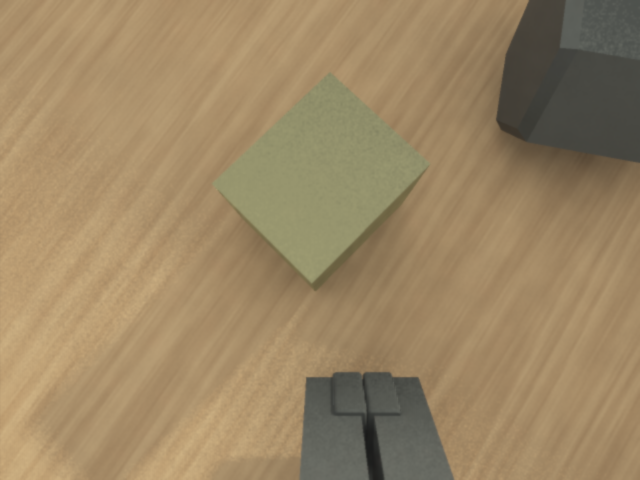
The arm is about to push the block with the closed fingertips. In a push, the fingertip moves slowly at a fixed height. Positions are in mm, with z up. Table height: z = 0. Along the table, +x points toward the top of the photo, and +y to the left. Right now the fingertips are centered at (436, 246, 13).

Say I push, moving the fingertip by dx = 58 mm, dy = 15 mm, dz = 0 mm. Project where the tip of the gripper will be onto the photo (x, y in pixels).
(306, 199)

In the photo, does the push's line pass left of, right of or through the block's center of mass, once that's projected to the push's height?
Left of it

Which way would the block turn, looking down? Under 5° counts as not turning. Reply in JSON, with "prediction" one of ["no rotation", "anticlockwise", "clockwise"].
{"prediction": "clockwise"}

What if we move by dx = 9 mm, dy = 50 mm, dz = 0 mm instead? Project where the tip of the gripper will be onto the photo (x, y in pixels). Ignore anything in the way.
(183, 371)
